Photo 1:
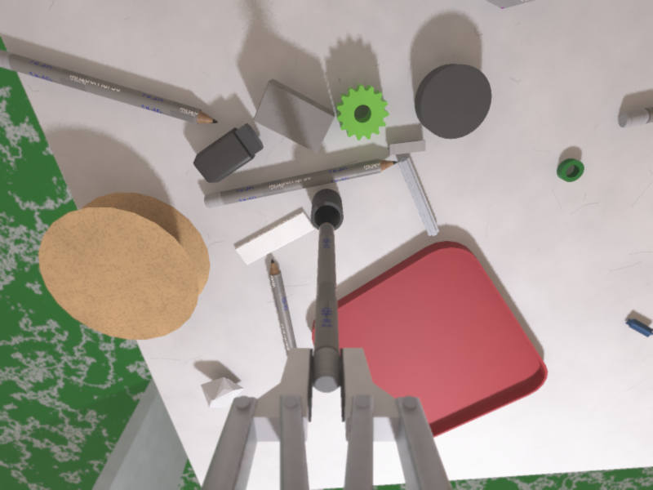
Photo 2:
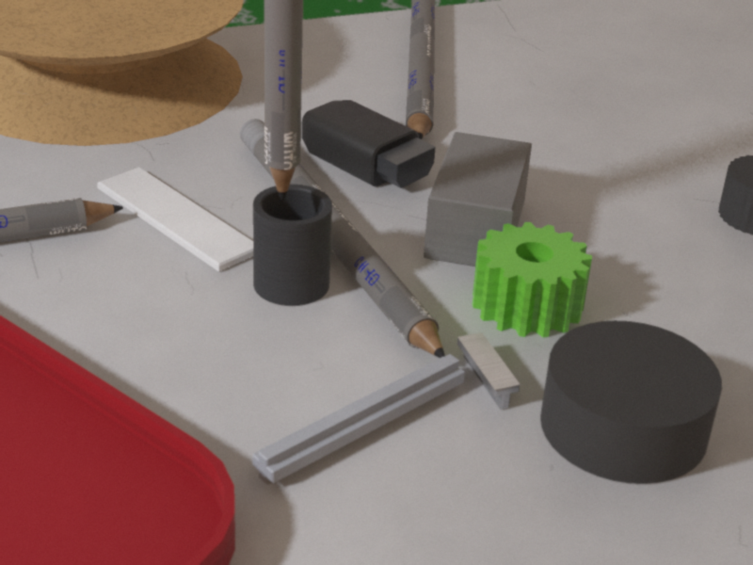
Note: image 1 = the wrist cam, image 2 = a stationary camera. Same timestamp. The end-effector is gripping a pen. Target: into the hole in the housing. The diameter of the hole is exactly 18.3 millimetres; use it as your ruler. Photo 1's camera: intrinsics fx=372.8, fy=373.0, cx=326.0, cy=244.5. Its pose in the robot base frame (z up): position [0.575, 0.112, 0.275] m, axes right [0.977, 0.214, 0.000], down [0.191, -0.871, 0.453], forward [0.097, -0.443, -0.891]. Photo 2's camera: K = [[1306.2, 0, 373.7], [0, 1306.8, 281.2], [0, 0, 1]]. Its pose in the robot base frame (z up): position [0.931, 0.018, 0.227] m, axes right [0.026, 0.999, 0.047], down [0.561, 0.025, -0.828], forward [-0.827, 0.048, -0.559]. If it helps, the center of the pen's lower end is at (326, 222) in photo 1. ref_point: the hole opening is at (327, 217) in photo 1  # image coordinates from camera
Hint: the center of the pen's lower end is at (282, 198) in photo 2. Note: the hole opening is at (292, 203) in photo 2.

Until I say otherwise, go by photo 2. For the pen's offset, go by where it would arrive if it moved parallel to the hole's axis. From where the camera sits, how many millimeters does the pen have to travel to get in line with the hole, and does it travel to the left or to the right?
3.0 mm, to the right
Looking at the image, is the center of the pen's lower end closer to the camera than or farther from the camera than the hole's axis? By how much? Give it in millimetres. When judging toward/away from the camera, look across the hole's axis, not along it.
0.2 mm closer
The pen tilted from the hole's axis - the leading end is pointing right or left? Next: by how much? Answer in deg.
0°
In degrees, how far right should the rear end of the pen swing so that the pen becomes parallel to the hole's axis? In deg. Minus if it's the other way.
0
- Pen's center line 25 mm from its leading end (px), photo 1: (326, 237)
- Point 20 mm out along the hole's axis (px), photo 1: (327, 229)
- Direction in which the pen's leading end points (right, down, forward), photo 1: [0.00, -0.46, 0.89]
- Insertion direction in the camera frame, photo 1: [0.00, -0.45, 0.89]
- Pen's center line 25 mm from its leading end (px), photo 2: (282, 123)
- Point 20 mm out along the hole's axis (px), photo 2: (293, 143)
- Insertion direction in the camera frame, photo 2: [-0.05, 0.83, 0.56]
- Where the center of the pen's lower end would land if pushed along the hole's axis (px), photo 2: (282, 204)
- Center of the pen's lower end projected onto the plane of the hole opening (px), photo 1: (326, 221)
